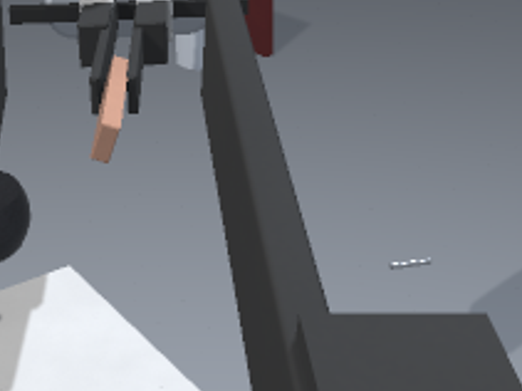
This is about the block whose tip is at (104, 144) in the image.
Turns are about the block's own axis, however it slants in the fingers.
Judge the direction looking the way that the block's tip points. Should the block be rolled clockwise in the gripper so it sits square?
Yes
